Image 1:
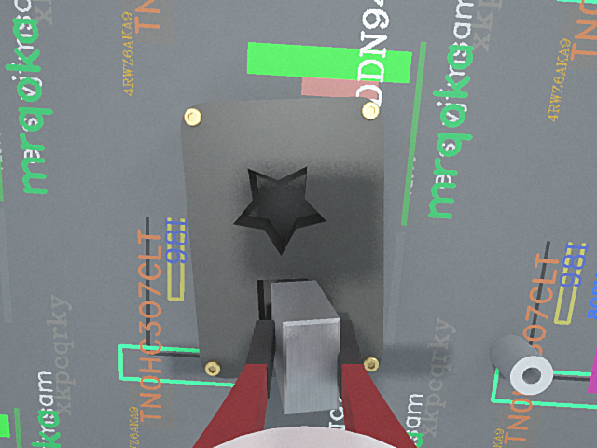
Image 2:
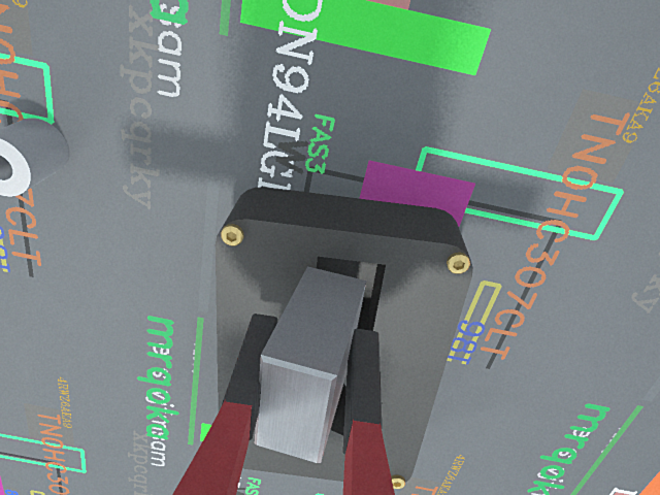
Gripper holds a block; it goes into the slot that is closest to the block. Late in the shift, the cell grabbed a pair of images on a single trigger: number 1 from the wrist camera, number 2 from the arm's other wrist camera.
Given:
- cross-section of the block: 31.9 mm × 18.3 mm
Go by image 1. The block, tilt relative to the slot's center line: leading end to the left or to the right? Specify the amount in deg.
Left, 9°

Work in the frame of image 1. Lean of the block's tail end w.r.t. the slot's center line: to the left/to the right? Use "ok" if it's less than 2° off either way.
Right
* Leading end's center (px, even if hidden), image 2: (330, 313)
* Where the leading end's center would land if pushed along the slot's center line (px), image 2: (331, 307)

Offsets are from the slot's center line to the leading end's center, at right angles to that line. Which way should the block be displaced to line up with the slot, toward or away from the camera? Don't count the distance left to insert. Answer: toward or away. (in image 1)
away
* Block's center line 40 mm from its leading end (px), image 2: (293, 409)
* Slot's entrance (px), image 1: (283, 318)
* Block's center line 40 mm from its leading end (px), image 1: (311, 365)
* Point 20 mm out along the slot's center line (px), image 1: (281, 340)

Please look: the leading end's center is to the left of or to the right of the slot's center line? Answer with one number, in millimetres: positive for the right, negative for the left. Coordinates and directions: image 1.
4.1

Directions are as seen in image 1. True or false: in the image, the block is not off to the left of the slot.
True
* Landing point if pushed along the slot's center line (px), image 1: (293, 315)
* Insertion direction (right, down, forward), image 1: [0.01, -0.19, 0.98]
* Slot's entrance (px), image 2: (344, 306)
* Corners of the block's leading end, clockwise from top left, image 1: (273, 284), (313, 282), (313, 350), (274, 353)

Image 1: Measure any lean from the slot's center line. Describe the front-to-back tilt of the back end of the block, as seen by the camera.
Leaning toward the camera

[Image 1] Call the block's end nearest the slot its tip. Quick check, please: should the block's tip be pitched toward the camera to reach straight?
Yes
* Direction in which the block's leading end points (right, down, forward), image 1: [-0.15, -0.17, 0.97]
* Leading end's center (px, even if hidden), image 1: (293, 318)
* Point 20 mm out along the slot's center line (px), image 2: (342, 348)
